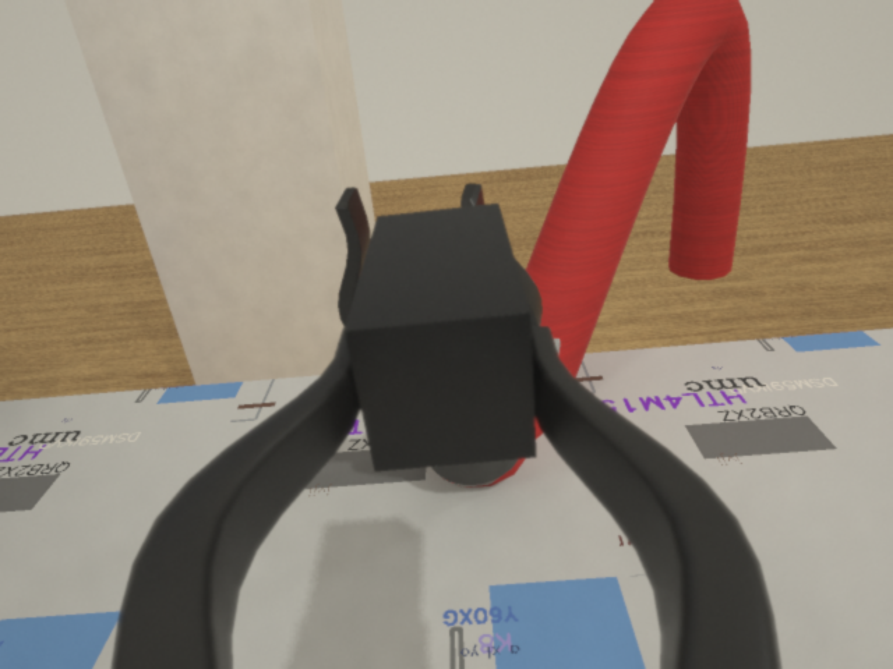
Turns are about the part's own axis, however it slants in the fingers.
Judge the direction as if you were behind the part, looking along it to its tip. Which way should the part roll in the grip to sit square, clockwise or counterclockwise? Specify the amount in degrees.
6.1 degrees clockwise
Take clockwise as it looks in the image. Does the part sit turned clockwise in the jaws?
no
